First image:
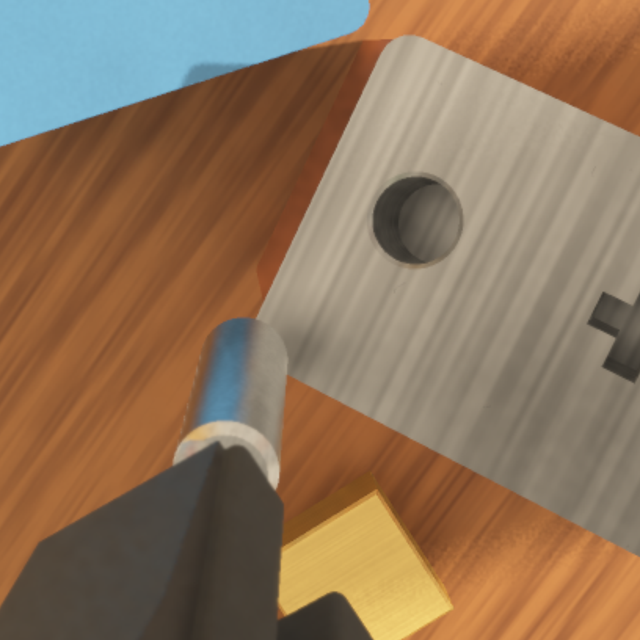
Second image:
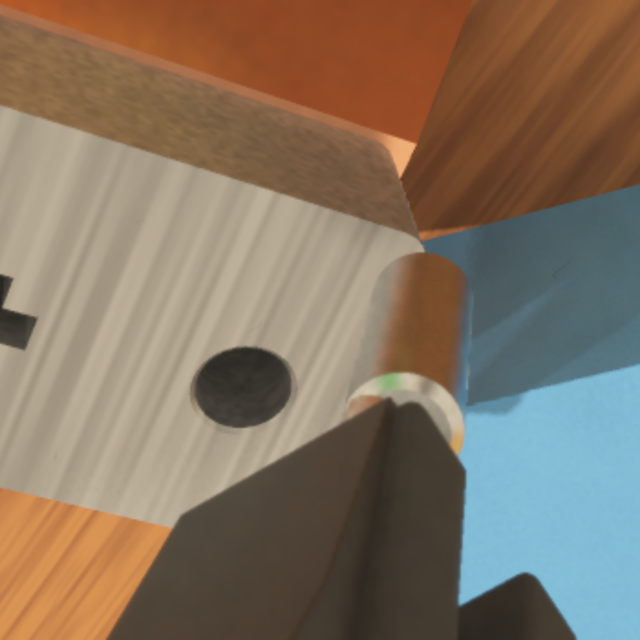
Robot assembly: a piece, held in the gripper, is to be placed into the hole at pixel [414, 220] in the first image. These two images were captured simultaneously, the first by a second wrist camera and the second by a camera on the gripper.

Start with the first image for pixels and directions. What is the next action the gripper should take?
Swing the piece's rear end 12° left and 14° up in the image, pivoting on its leading end. Move the piece 17.3 mm right and 15.1 mm up in the image. Then slide it straight in.
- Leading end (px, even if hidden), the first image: [244, 356]
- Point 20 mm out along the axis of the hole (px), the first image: [384, 215]
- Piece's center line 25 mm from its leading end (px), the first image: [231, 438]
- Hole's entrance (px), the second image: [243, 391]
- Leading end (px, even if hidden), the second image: [423, 297]
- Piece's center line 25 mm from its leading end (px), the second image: [408, 393]
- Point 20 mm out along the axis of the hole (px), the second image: [261, 512]
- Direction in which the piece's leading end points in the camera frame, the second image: [0.04, -0.29, 0.96]
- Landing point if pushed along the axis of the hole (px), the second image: [406, 246]
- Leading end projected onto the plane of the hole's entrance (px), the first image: [266, 350]
